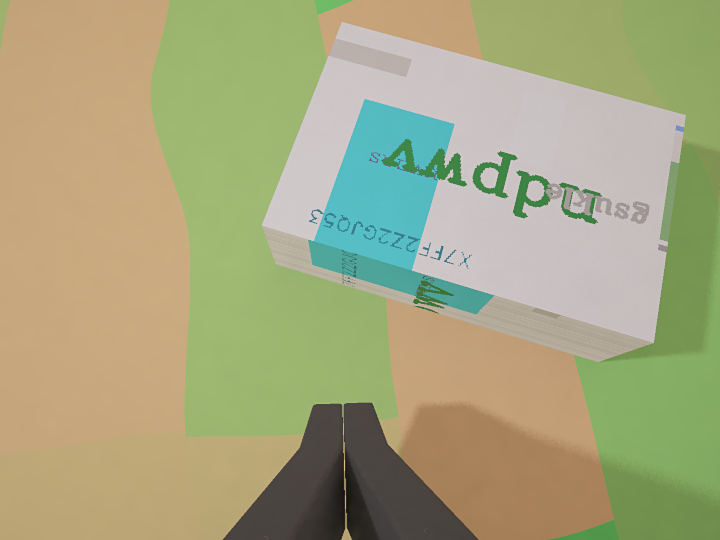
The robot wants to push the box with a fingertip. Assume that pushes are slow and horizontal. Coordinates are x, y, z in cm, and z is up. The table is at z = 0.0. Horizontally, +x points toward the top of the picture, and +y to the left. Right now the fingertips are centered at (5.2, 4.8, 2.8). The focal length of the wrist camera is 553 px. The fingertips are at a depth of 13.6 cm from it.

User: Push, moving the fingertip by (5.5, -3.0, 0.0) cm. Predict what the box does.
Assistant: It slides along with almost no turn.

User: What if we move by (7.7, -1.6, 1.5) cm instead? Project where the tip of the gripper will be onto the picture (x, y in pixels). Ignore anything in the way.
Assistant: (406, 137)

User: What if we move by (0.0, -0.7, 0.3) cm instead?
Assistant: (372, 442)

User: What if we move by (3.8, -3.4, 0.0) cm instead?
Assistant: (471, 294)

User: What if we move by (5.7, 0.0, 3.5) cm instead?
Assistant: (346, 167)
